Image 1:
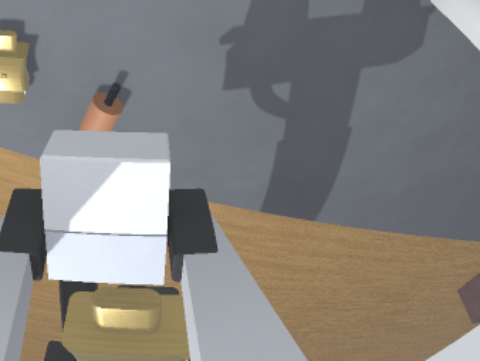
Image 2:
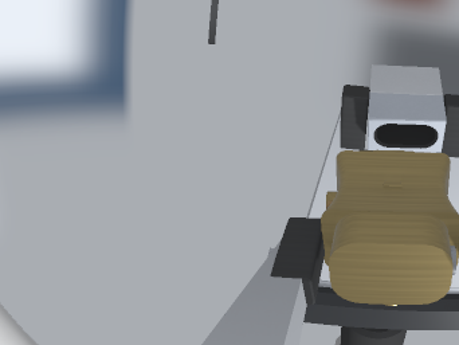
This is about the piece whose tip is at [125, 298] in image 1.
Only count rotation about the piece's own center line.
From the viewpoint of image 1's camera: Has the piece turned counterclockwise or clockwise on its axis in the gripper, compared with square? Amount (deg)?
Counterclockwise, 2°
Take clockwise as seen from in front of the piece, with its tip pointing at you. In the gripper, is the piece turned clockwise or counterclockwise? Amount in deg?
Counterclockwise, 2°
